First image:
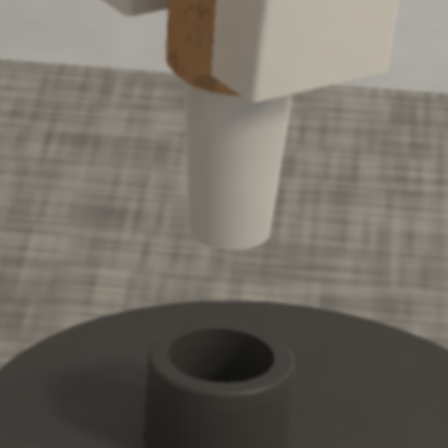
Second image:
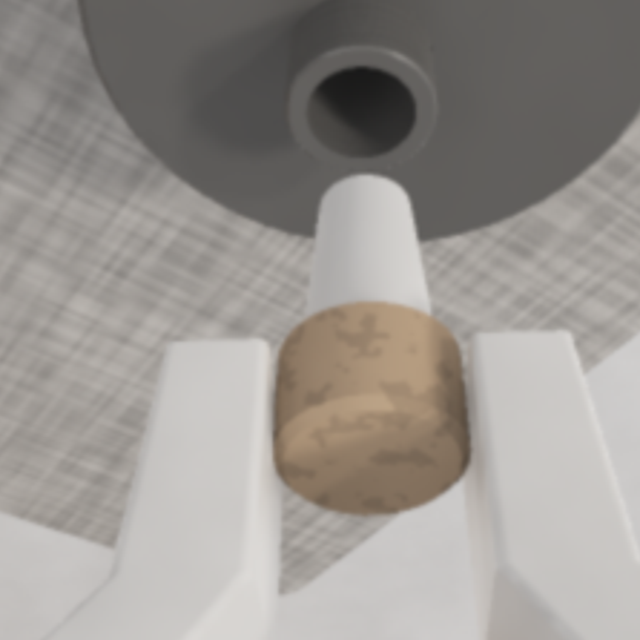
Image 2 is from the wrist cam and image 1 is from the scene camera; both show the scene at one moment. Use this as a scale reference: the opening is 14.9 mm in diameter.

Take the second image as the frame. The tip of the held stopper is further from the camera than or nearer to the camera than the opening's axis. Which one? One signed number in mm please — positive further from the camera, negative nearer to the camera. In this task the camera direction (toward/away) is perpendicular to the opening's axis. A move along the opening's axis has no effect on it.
0
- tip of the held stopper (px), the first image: [229, 230]
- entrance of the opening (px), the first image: [221, 355]
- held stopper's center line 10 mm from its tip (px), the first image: [233, 164]
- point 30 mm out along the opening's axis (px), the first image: [234, 161]
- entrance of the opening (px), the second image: [361, 113]
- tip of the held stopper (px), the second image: [365, 210]
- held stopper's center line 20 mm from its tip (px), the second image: [368, 330]
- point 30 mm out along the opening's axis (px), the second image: [365, 268]
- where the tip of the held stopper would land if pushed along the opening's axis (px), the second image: [362, 114]
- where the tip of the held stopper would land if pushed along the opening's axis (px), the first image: [220, 356]

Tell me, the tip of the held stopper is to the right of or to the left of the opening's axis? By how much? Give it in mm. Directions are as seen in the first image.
0 mm
